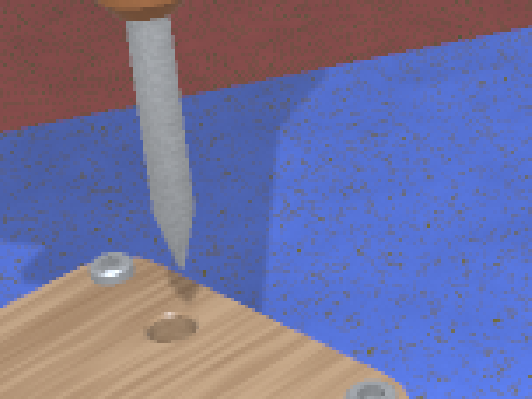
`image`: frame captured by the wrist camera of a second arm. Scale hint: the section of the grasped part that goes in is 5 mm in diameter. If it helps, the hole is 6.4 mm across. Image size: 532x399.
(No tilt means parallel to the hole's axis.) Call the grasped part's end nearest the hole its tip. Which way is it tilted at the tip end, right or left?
left

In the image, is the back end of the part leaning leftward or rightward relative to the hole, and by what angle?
Rightward, 3°

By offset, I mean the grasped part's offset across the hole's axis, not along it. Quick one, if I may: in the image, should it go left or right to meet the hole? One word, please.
left

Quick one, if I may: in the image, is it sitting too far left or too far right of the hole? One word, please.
right

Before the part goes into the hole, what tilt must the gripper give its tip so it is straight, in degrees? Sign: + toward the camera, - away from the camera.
-5°

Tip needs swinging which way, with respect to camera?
Away from the camera.

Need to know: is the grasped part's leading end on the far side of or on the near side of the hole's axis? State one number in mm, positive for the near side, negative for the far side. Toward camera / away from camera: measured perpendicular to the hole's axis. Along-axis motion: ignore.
+2
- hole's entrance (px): (171, 326)
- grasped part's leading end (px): (181, 266)
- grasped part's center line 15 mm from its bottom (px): (166, 152)

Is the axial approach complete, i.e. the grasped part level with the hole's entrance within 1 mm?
no
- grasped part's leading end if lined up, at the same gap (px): (159, 264)
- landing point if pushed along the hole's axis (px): (193, 328)
